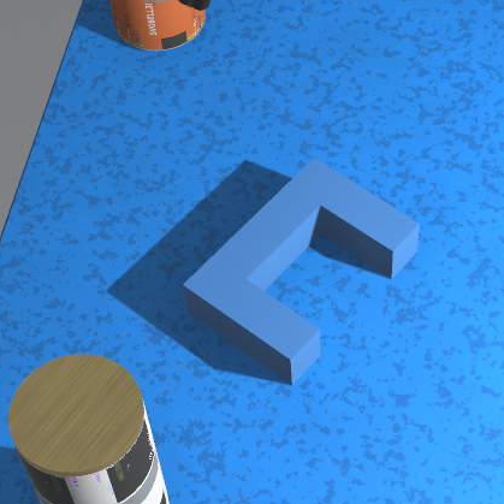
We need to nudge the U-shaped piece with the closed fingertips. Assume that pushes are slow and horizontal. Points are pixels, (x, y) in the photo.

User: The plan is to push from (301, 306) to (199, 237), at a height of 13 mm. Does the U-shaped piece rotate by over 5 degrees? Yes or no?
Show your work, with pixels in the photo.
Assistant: In the photo, it goes mostly left.
The center of mass is at (292, 260).
The push's line passes below the center of mass.
Pushing left, below the center of mass, turns it clockwise.
Answer: Yes
